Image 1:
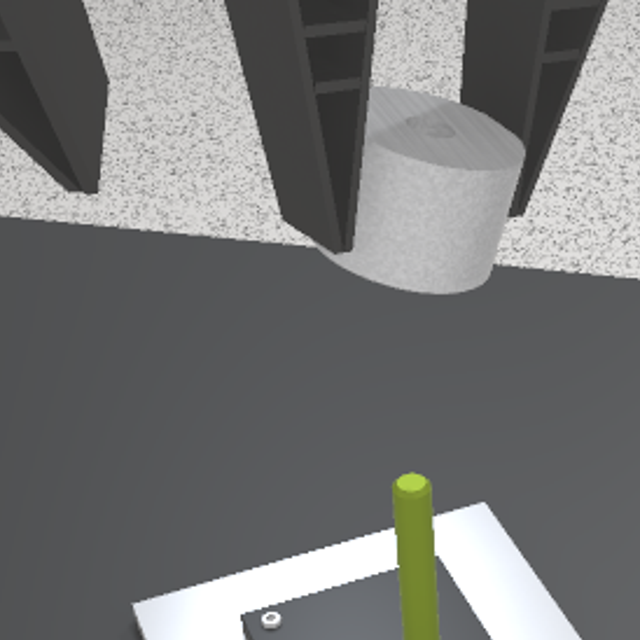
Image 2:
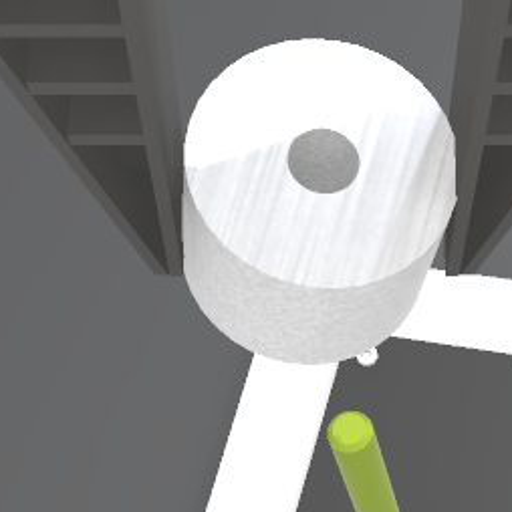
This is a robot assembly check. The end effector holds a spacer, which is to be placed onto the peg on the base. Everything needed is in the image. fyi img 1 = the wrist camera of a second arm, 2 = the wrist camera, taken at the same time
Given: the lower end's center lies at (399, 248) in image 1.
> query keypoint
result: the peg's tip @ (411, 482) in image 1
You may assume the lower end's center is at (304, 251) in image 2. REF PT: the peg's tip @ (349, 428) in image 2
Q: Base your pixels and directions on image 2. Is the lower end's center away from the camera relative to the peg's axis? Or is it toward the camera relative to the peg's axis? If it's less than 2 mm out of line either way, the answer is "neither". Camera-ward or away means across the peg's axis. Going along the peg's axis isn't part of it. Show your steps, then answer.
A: Image 2: lower end at (304, 251), peg at (349, 428)
Image 1: lower end at (399, 248), peg at (411, 482)
Let g be the gap along the axis, d the offset away from image 2's camera, and s the offset to the right in image 2
s ≈ 1.8 mm
In image 2 it looks 21.3 mm out along the axis: 0.47 g + 0.88 d - 0.01 s = 21.3
In image 1 it looks 36.0 mm out along the axis: 0.79 g + 0.39 d + 0.48 s = 36.0
Solving: g = 44.2 mm, d = 0.6 mm
So: neither
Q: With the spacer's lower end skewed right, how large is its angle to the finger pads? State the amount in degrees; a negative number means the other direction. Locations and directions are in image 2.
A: -6
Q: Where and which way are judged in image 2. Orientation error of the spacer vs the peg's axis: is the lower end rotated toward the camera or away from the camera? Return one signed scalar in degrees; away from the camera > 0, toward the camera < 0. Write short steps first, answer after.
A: Lower end at (304, 251)
10 mm back along its center line: (313, 208)
If it were straight, that would be at (287, 200)
The difference has a component of 13.0 px toward the camera
At about 7.48 px/mm, that's 13.0 / 7.48 = 1.7 mm
Its top leans asin(1.7 / 10) = 10° that way, so its lower end points away from the camera
So: +10
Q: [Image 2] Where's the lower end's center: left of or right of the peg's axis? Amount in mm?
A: right, 1.8 mm
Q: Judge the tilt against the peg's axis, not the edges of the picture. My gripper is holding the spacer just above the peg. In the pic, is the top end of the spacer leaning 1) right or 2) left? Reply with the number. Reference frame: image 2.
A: 1
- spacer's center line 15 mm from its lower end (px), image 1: (423, 157)
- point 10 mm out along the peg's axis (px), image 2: (338, 397)
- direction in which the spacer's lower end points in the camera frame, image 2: [-0.11, 0.24, 0.97]
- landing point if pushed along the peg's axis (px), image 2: (359, 420)
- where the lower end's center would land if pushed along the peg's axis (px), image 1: (414, 475)
